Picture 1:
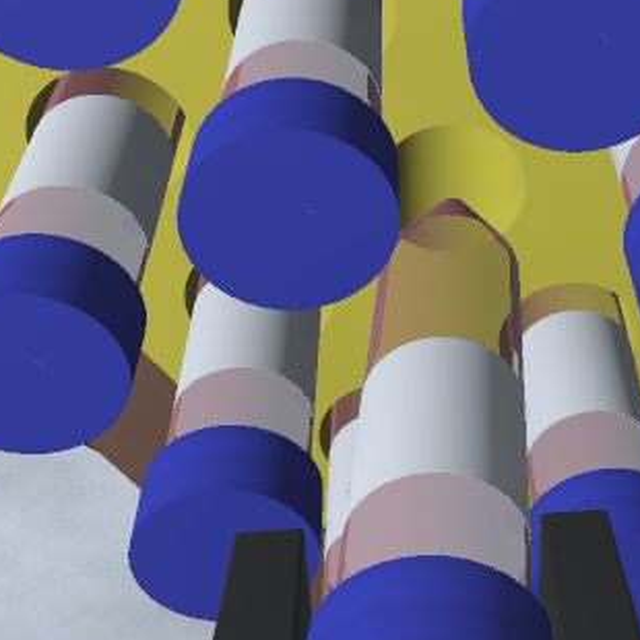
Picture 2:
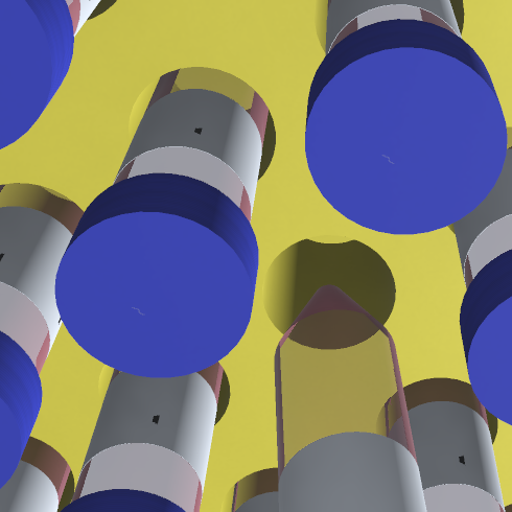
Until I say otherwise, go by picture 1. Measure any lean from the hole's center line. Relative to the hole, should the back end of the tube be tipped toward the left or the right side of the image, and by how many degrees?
Toward the right side, 4 degrees
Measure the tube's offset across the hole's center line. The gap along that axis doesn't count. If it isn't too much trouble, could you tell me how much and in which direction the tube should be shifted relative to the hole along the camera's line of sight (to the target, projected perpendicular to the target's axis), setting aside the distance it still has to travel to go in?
1.5 mm toward the camera
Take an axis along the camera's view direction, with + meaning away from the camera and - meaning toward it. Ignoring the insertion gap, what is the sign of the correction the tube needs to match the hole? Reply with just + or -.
-
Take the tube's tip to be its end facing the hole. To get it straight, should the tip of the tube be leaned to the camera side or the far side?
Lean it 5° to the camera side.
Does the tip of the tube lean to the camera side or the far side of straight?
It leans to the far side, by 5°.
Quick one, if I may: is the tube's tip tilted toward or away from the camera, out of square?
Away
